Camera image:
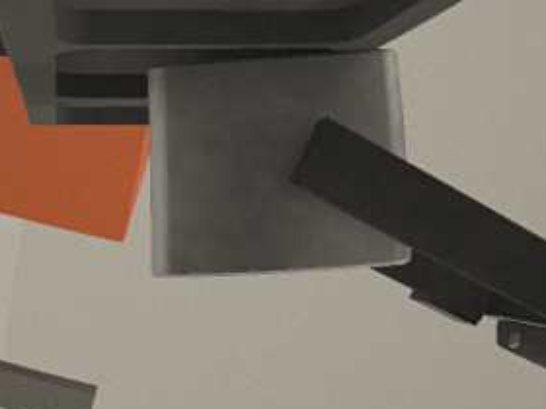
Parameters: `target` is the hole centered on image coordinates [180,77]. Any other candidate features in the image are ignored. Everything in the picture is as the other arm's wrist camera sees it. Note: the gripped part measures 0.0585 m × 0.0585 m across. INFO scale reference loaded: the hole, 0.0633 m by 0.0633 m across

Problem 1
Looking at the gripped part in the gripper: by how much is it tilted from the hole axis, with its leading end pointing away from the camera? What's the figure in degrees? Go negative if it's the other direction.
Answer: 0
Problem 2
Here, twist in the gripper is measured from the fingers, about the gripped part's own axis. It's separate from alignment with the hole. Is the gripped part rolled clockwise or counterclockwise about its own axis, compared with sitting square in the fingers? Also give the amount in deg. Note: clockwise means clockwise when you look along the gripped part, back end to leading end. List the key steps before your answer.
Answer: Across its leading end, its midline runs from (162, 85) to (373, 71)
Square in the fingers, that would run from (162, 81) to (366, 75)
So it's rolled about 13° counterclockwise
So: 13° counterclockwise
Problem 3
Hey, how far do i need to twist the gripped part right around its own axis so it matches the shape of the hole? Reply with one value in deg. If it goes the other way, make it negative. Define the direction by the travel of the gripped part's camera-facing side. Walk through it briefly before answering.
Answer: Across its leading end, its midline runs from (162, 85) to (373, 71)
Matched to the hole, that would run from (163, 80) to (365, 76)
So it's rolled about 15° left
So: 15
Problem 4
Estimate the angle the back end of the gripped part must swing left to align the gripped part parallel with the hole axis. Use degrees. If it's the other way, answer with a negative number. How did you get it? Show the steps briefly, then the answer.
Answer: Leading end at (269, 79)
30 mm back along its center line: (274, 193)
If it were straight, that would be at (274, 193)
The difference has a component of 0.0 px right
At about 3.85 px/mm, that's 0.0 / 3.85 = 0.0 mm
Its back end leans asin(0.0 / 30) = 0° that way
So: 0
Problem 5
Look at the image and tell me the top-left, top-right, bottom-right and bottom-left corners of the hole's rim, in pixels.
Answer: (54, 49), (346, 46), (263, 95), (55, 98)
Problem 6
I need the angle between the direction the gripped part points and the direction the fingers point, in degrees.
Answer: 60
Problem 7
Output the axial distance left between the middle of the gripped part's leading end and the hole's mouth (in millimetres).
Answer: 0.1
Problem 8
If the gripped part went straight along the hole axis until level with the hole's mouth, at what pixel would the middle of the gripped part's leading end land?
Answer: (269, 78)
